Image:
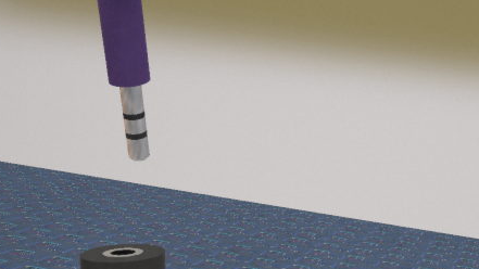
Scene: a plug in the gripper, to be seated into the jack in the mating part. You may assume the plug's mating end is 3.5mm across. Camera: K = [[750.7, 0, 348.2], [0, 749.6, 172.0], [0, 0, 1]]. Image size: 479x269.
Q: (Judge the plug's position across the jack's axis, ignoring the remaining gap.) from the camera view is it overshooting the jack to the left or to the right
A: to the right
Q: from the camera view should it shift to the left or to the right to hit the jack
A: to the left
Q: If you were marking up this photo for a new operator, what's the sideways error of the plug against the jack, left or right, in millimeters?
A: Right, 3.3 mm
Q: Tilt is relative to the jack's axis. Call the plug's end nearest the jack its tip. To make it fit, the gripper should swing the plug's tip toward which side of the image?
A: Left
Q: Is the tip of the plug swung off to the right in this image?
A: Yes.
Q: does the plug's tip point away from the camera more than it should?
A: yes
